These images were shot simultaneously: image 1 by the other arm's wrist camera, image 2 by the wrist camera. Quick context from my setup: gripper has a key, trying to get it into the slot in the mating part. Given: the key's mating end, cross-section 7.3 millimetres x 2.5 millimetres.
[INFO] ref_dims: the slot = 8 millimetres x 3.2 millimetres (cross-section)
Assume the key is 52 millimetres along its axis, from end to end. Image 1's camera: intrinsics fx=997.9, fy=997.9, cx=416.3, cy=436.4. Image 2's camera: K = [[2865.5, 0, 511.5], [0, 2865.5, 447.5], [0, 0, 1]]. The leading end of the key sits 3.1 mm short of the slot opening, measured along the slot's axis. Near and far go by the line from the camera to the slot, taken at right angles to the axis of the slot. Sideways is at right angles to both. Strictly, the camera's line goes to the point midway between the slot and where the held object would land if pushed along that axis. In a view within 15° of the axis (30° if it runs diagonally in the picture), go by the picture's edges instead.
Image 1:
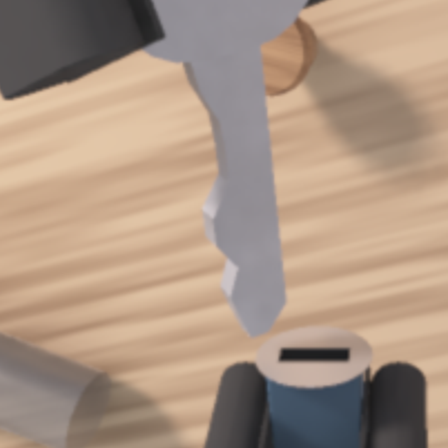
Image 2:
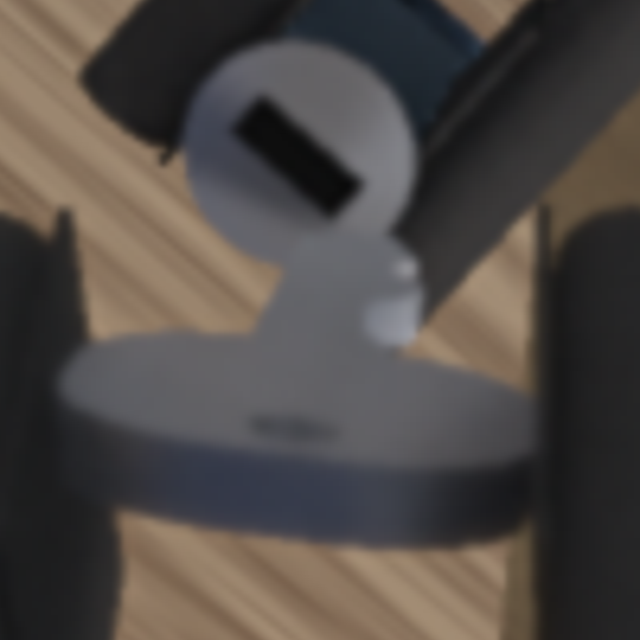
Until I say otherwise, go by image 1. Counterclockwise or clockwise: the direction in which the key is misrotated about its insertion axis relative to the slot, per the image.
counterclockwise
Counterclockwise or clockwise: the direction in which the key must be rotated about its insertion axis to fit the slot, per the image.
clockwise
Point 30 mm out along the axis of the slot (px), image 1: (295, 87)
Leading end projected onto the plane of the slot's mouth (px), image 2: (377, 240)
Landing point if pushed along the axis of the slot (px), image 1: (257, 352)
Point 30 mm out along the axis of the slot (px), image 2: (188, 313)
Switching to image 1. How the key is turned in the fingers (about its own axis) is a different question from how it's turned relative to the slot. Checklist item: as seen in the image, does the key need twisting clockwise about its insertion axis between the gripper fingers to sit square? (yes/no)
No
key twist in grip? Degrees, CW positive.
+8°
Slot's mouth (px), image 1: (314, 355)
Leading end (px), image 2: (369, 254)
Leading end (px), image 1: (255, 329)
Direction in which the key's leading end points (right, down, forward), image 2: [0.02, -0.25, 0.97]
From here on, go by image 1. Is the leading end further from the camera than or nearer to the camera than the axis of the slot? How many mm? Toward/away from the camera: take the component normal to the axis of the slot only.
1.6 mm further
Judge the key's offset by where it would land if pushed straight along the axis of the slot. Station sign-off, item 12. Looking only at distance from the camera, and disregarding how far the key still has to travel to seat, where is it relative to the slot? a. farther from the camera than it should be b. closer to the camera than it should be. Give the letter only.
a
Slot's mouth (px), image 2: (297, 157)
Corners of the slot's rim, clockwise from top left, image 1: (280, 348), (350, 348), (349, 363), (277, 363)
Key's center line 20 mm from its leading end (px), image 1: (233, 166)
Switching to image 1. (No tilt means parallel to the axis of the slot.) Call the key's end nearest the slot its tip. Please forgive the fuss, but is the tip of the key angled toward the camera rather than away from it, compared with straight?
No
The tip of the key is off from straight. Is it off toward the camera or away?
away
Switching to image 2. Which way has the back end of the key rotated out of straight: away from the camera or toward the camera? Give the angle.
Toward the camera, 7°
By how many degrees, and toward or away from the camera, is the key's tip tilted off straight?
7 degrees, away from the camera.
